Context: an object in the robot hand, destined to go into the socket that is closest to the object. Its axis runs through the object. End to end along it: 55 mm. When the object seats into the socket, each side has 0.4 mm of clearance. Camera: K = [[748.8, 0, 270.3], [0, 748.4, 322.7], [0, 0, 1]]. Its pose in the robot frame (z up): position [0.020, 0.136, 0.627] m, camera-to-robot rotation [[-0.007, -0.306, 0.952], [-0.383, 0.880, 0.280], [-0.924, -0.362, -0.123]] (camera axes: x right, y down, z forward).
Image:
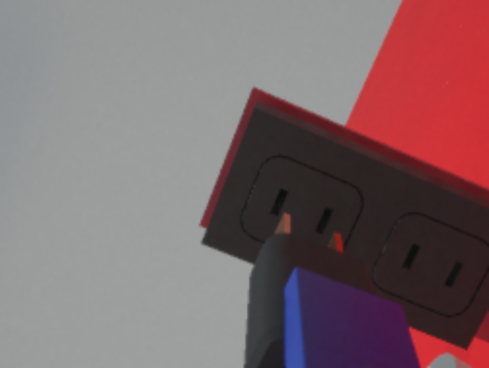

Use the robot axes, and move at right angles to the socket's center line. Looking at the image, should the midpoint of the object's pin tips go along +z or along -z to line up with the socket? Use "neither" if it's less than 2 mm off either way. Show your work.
Move right ≈ -0.6 mm, along [-0.02, -0.38, -0.92]
Move down in the image ≈ -0.8 mm, along [0.04, 0.92, -0.38]
z: -0.6 × -0.92 + -0.8 × -0.38 = 0.9 mm
Answer: neither

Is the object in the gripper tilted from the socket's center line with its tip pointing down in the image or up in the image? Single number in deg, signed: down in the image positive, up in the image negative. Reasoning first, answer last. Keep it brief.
Tip at (306, 234)
10 mm back along its center line: (308, 255)
If it were straight, that would be at (308, 244)
The difference has a component of 10.5 px down in the image
At about 4.4 px/mm, that's 10.5 / 4.4 = 2.4 mm
Its back end leans asin(2.4 / 10) = 14° that way, so its tip points up in the image
Answer: -14

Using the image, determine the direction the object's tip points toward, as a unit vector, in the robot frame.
[0.96, -0.26, 0.09]

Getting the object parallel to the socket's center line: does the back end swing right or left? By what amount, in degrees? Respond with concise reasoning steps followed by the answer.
Tip at (306, 234)
10 mm back along its center line: (308, 255)
If it were straight, that would be at (308, 244)
The difference has a component of 0.0 px left
At about 4.53 px/mm, that's 0.0 / 4.53 = 0.0 mm
Its back end leans asin(0.0 / 10) = 0° that way
Answer: 0°

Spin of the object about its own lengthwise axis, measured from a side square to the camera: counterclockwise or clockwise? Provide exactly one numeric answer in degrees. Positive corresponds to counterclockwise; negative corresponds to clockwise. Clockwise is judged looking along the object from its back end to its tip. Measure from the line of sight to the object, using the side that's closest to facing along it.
-27

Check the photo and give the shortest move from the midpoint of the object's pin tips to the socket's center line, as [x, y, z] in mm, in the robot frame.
[0.0, -0.5, 0.8]

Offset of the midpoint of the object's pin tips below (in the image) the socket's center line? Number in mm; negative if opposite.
0.8
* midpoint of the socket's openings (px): (301, 211)
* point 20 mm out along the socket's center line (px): (304, 228)
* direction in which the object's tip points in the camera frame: [0.01, -0.56, 0.83]

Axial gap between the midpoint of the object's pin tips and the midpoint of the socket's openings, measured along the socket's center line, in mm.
Unclear from nearly end-on: about 17 to 38 mm. A look from the side would settle it.
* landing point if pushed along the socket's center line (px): (303, 214)
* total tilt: 14°
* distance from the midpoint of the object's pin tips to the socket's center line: 0.9 mm
